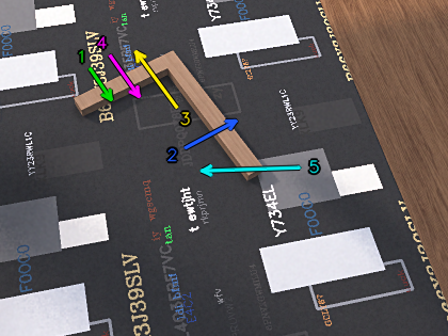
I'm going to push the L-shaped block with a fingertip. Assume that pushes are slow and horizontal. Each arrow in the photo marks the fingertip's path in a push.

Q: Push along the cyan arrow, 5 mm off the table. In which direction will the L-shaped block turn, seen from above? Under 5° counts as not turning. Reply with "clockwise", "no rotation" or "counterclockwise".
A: clockwise
